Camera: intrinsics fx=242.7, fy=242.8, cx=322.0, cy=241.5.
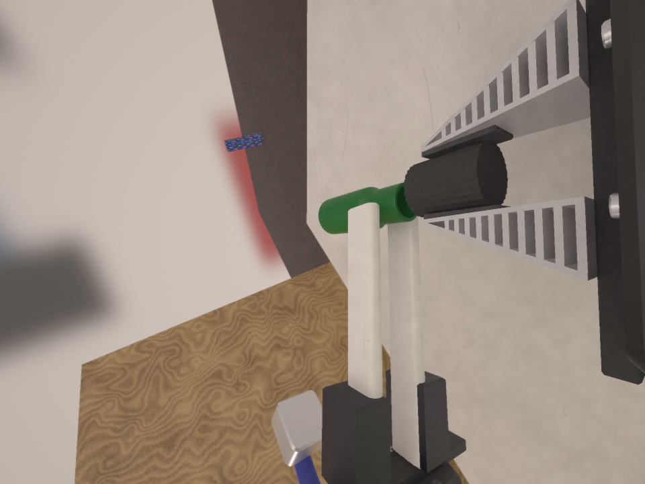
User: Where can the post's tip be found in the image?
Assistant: (407, 201)
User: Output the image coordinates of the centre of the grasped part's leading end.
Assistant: (421, 190)
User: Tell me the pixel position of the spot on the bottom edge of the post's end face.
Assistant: (411, 221)
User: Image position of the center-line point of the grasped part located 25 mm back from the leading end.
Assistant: (482, 176)
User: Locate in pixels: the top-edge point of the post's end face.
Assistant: (404, 182)
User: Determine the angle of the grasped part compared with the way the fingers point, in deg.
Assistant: 0 degrees
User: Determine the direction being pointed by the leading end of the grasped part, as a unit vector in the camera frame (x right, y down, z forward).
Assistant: [-0.54, 0.02, 0.84]
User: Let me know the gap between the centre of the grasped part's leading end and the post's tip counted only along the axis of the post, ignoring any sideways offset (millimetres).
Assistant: 8.8 mm
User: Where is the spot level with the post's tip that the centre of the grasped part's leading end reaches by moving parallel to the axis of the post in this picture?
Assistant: (405, 194)
